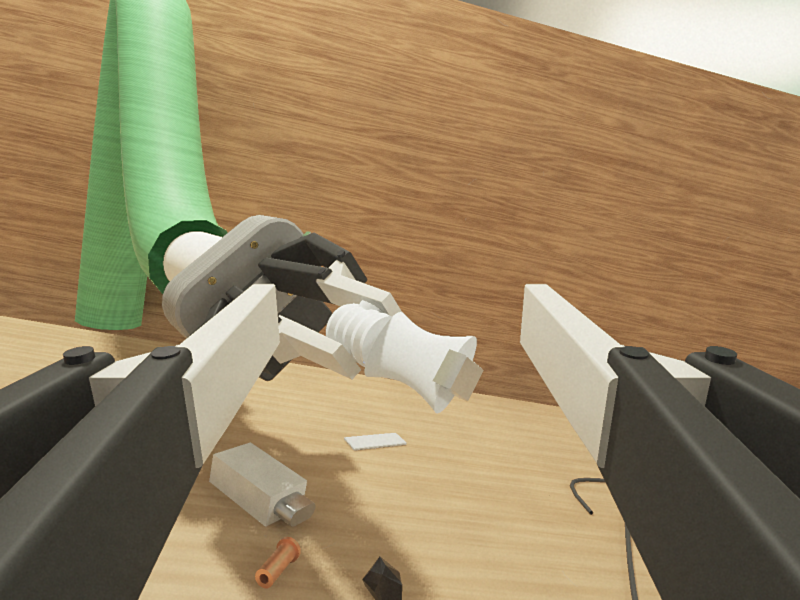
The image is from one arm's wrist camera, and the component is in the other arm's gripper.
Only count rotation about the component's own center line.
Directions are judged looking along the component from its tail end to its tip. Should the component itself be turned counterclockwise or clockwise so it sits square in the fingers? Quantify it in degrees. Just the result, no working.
16.5° counterclockwise
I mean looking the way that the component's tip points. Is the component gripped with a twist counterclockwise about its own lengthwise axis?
No
